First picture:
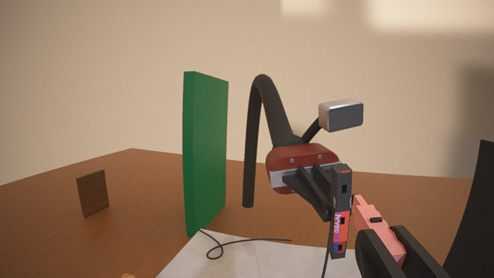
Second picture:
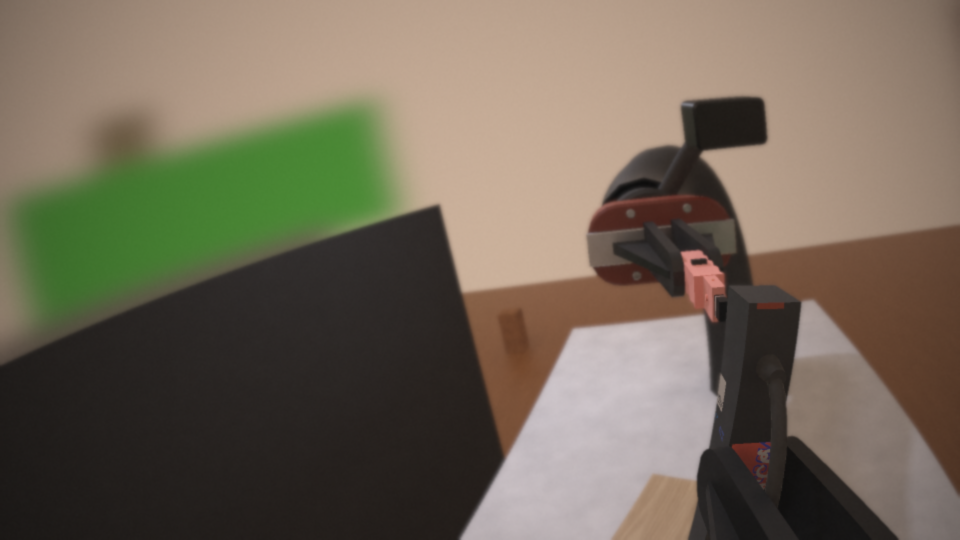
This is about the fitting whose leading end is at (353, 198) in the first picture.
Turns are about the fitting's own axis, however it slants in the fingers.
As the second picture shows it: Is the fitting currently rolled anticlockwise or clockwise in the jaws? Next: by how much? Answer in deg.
0 degrees
